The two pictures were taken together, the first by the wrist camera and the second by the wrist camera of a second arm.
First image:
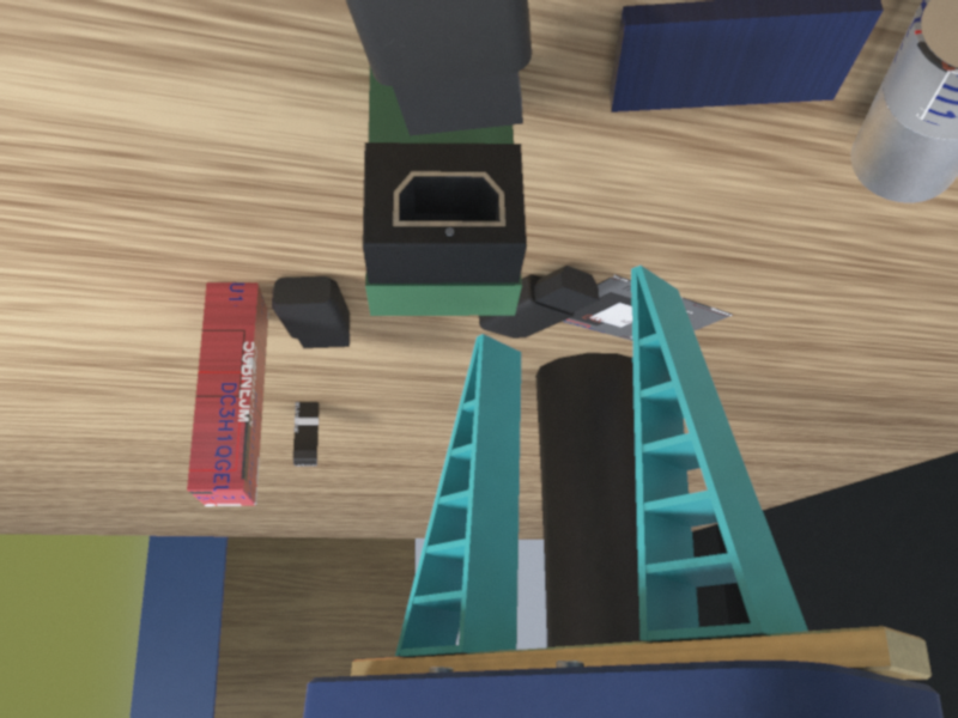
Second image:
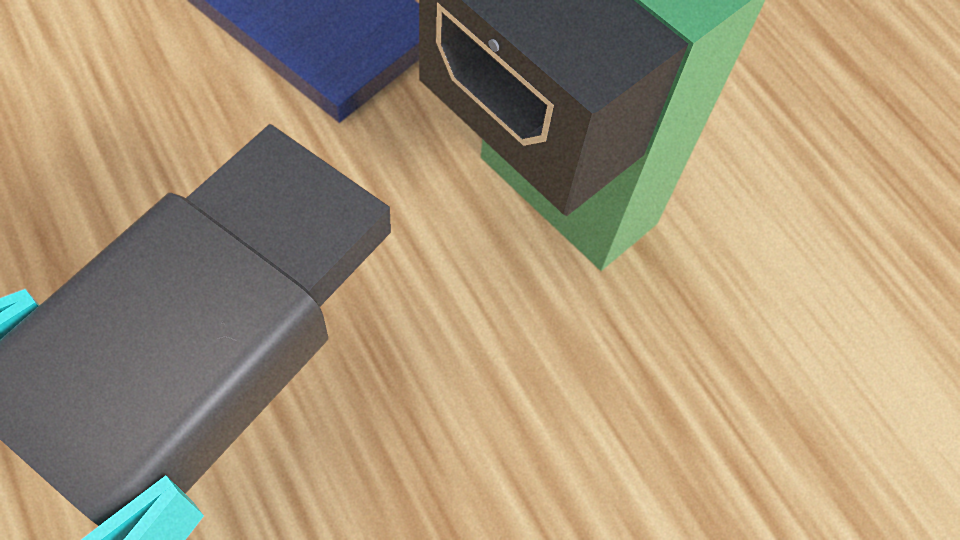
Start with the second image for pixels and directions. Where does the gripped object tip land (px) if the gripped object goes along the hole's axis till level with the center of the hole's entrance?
(477, 87)
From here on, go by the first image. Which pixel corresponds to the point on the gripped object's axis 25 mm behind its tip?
(445, 20)
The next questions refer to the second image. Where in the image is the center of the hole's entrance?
(490, 83)
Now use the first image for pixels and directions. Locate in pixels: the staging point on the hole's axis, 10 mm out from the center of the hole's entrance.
(450, 175)
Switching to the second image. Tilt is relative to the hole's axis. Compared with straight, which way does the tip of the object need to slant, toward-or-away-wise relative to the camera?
Toward the camera
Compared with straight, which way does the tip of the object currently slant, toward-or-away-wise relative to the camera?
Away from the camera
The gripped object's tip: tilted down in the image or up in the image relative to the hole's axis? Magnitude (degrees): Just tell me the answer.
up, 9.1°
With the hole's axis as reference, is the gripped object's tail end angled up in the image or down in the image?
down
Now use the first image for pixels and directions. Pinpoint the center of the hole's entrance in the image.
(449, 198)
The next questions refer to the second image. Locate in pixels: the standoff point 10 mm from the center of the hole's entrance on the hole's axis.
(444, 115)
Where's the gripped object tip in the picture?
(332, 185)
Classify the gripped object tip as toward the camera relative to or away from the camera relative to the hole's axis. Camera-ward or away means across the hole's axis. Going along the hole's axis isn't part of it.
away
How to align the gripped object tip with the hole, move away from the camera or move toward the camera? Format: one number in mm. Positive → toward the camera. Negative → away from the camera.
5
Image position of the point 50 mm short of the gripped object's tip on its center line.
(79, 432)
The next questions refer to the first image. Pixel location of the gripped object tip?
(465, 106)
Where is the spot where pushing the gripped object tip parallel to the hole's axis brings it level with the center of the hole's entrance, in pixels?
(460, 185)
